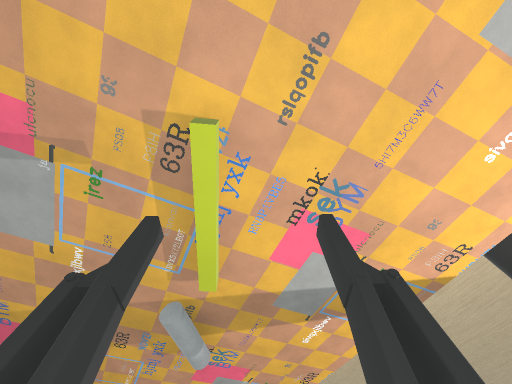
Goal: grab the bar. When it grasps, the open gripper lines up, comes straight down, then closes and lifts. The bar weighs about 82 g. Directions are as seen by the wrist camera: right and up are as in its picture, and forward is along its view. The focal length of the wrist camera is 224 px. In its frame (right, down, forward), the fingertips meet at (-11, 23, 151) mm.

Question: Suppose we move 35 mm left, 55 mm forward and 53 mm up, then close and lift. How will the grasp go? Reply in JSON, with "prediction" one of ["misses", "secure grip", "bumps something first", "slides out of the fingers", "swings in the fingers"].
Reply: {"prediction": "secure grip"}
